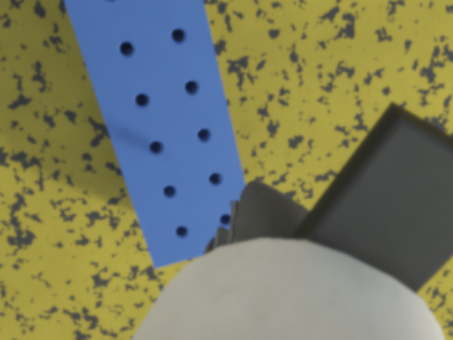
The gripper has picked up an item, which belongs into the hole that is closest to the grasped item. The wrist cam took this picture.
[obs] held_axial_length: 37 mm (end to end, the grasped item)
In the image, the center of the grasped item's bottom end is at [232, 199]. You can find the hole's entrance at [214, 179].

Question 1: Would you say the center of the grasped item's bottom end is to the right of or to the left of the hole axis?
right
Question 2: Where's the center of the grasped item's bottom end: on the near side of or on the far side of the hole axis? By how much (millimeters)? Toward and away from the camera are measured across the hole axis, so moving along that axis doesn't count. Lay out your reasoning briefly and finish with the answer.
Leading end at [232, 199], hole at [214, 179]
Gap along the axis ≈ 13.3 mm
Pushed straight in, it lands at [225, 183]
Its miss has a component of 7.9 px to the far side
Scale that way ≈ 2.87 px/mm
Offset = 7.9 / 2.87 = 2.8 mm
Final answer: 2.8 mm to the far side
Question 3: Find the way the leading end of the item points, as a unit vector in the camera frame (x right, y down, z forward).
[-0.08, -0.38, 0.92]
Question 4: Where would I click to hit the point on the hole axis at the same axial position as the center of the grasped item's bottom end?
[220, 195]
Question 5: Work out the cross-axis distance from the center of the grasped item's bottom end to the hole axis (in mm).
3.9
